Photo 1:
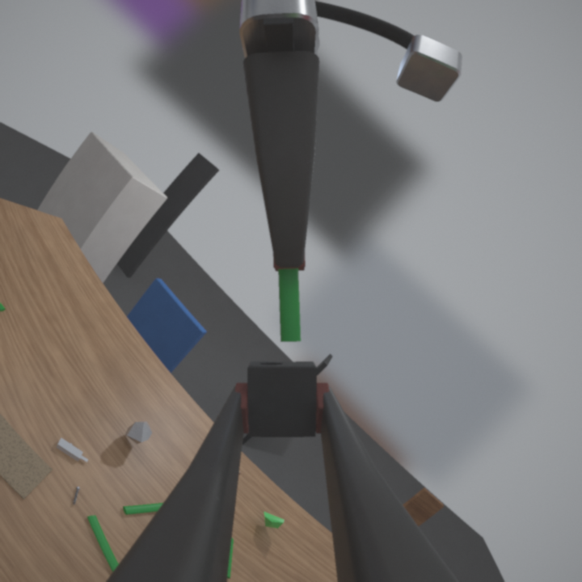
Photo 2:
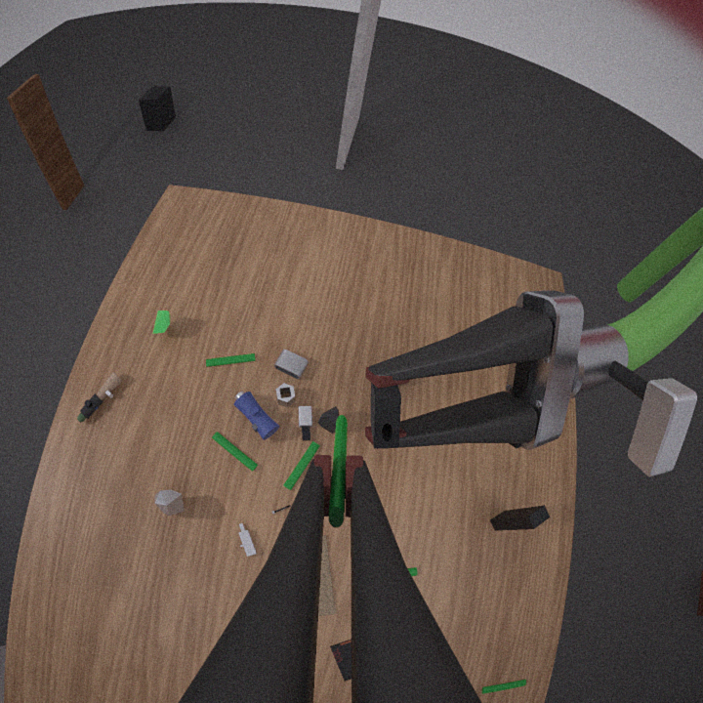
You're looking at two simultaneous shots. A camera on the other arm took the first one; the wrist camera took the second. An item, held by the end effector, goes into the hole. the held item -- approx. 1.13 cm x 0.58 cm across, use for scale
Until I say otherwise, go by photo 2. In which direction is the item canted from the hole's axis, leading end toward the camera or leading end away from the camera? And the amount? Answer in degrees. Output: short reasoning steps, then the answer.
Leading end at (341, 424)
50 mm back along its center line: (338, 487)
If it were straight, that would be at (340, 484)
The difference has a component of 3.1 px away from the camera
At about 1.95 px/mm, that's 3.1 / 1.95 = 1.6 mm
Its back end leans asin(1.6 / 50) = 2° that way, so its leading end points toward the camera
Answer: 2° toward
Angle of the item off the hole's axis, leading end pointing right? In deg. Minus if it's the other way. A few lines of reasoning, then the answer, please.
Leading end at (341, 424)
50 mm back along its center line: (338, 487)
If it were straight, that would be at (340, 484)
The difference has a component of 3.0 px left
At about 2.5 px/mm, that's 3.0 / 2.5 = 1.2 mm
Its back end leans asin(1.2 / 50) = 1° that way, so its leading end points right
Answer: 1
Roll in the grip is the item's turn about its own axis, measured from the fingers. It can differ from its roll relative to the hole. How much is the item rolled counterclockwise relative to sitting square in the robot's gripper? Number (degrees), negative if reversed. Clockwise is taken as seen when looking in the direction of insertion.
0
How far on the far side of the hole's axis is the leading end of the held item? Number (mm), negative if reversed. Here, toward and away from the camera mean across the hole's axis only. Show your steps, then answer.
Photo 2: leading end at (341, 424), hole at (387, 432)
Photo 1: leading end at (290, 341), hole at (271, 363)
Let g be the gap along the axis, d the offset away from photo 2's camera, and s the offset to the right in photo 2
s ≈ -23.3 mm
In photo 2 it looks -8.3 mm out along the axis: 0.51 g + 0.85 d + 0.09 s = -8.3
In photo 1 it looks 12.2 mm out along the axis: 0.98 g - 0.01 d - 0.18 s = 12.2
Solving: g = 8.0 mm, d = -12.1 mm
Answer: -12.1
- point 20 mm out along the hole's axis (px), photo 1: (271, 322)
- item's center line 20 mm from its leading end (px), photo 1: (289, 305)
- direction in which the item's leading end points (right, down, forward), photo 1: [0.03, 1.00, -0.06]
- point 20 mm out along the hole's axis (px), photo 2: (390, 452)
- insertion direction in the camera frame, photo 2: [0.01, -0.32, 0.95]
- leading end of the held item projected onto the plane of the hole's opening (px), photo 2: (341, 417)
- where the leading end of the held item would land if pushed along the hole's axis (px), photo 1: (290, 355)
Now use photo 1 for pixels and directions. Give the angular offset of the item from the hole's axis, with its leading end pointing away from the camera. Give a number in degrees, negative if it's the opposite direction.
-1
